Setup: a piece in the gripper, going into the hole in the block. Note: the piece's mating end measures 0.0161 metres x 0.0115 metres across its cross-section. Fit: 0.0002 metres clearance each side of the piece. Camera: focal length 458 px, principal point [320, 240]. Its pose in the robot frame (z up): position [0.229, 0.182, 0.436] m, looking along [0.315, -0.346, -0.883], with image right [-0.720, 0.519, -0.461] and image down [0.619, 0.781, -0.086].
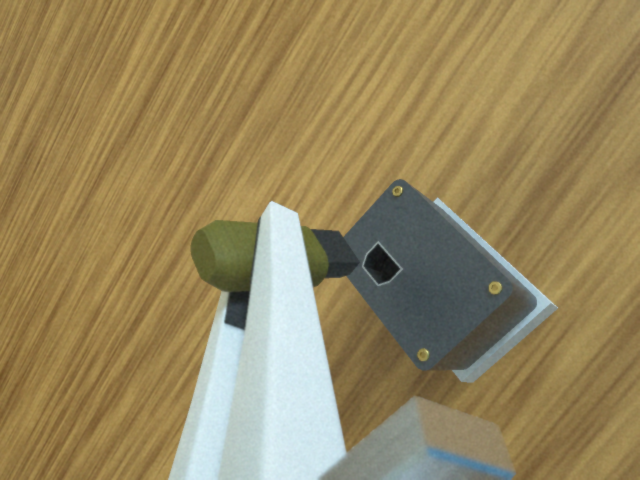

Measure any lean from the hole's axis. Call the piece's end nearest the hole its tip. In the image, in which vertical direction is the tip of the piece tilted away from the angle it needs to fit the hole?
Up
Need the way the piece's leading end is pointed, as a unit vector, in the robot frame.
[-0.29, 0.16, -0.94]
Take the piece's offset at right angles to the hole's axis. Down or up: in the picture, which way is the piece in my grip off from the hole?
down
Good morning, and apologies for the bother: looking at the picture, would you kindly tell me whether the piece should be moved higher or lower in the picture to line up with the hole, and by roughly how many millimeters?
Higher, by 1.9 mm
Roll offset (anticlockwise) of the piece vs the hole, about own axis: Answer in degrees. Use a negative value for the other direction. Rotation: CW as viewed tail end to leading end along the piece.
-5
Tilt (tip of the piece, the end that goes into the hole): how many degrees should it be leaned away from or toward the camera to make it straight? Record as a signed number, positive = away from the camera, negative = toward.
8°
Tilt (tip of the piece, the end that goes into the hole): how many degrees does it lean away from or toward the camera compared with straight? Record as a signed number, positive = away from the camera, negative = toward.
-8°
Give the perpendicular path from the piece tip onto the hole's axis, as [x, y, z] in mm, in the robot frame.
[-1.0, -1.8, -0.3]
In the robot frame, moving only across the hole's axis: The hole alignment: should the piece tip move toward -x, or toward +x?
-x
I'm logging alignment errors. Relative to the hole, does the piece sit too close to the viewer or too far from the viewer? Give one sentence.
It sits too close to the viewer.
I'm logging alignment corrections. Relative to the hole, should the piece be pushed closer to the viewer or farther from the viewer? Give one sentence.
It should be pushed farther from the viewer.
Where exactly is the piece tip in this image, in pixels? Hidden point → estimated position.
[341, 256]
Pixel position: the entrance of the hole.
[379, 265]
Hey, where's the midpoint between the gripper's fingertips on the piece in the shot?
[261, 242]
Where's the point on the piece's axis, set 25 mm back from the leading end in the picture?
[290, 256]
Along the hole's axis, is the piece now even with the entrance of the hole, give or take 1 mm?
no
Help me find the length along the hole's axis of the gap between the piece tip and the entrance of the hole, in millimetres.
31.4
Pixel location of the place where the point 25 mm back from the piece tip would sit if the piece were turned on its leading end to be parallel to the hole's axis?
[301, 242]
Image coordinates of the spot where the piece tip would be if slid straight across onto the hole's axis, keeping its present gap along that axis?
[341, 251]
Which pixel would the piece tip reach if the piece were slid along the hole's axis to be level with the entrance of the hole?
[380, 270]
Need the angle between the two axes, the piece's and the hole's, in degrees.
15
